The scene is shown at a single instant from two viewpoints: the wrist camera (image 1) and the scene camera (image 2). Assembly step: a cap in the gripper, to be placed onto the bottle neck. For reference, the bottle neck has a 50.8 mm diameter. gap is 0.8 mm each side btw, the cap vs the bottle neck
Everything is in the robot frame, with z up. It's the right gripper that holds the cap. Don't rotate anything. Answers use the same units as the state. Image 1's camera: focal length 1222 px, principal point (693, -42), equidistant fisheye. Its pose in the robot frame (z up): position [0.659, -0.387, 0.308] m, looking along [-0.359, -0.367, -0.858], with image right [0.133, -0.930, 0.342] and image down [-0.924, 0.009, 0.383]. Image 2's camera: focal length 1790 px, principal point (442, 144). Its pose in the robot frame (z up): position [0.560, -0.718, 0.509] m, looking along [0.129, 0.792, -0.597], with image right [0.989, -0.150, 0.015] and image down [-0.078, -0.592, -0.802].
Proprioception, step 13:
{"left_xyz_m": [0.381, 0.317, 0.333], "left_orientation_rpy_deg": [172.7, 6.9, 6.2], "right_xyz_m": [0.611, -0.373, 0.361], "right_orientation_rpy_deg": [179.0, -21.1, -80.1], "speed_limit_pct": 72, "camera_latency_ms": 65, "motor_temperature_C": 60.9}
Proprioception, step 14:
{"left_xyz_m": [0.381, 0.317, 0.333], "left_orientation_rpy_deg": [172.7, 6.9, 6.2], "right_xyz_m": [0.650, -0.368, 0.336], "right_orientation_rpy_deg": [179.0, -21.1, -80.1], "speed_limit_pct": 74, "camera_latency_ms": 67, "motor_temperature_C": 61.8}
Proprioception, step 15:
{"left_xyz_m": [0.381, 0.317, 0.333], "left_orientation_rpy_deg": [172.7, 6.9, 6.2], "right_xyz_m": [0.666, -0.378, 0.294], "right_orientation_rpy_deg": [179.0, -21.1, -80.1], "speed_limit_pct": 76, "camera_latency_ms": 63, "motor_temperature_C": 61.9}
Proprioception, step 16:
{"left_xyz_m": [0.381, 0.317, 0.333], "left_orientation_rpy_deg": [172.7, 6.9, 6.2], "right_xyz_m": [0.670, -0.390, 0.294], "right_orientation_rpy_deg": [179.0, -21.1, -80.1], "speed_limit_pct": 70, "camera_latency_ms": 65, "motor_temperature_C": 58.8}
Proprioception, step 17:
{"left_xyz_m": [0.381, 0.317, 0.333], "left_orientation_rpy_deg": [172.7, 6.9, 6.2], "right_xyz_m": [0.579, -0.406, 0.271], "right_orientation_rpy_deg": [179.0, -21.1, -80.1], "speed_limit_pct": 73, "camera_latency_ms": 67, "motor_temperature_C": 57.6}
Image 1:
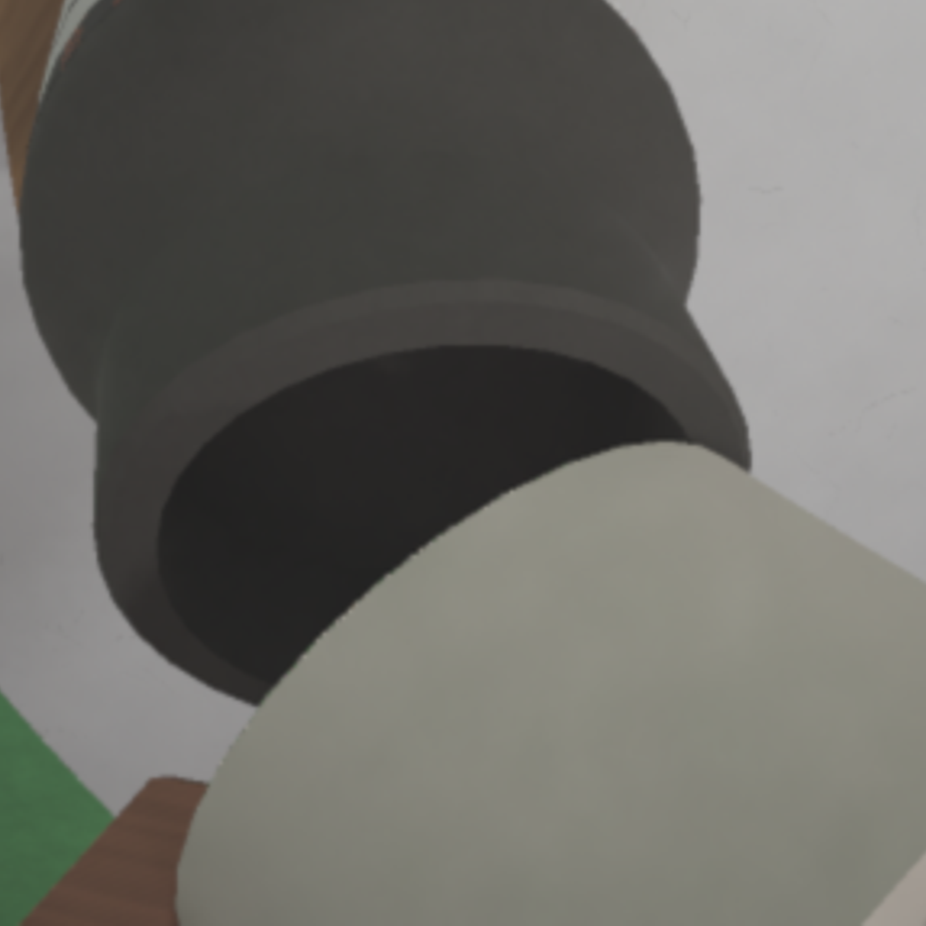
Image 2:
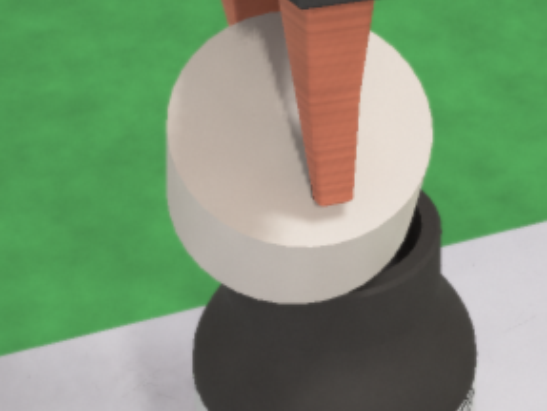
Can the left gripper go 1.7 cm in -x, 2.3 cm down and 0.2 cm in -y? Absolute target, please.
[0.364, 0.315, 0.310]
